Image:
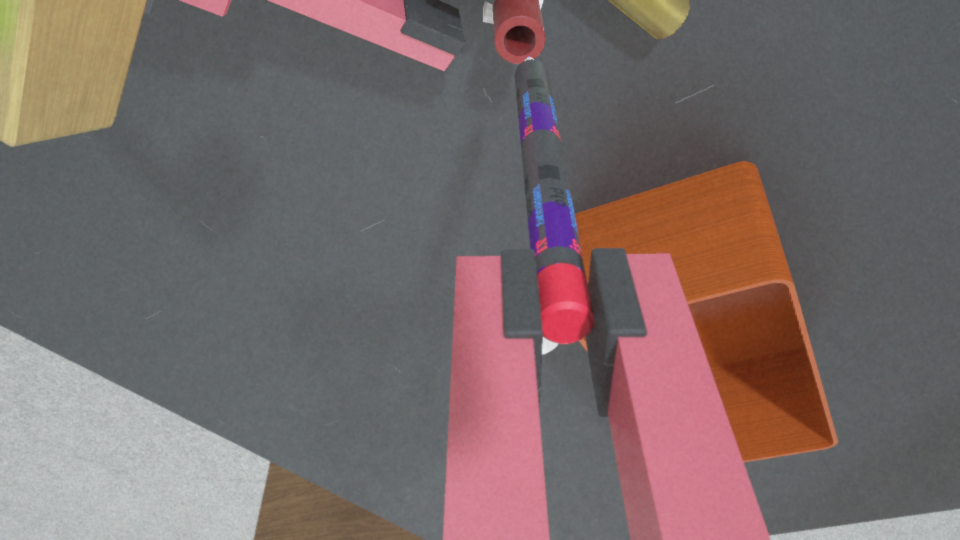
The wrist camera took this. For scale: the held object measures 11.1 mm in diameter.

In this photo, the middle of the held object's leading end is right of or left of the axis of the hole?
Right

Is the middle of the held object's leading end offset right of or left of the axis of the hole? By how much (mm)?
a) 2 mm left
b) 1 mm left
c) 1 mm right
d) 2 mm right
d

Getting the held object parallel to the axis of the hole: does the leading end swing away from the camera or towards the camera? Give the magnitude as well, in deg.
Towards, 6°

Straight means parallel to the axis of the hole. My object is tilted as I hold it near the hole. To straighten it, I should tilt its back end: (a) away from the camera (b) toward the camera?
a
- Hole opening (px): (519, 40)
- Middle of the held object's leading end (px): (528, 57)
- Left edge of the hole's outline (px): (503, 43)
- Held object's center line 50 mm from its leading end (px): (537, 122)
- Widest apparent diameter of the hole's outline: 33 px
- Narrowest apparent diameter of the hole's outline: 30 px
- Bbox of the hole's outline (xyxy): [503, 25, 536, 56]
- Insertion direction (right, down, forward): [-0.01, -0.69, 0.73]
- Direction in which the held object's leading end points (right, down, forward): [0.00, -0.61, 0.79]
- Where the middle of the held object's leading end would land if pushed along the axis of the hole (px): (526, 38)
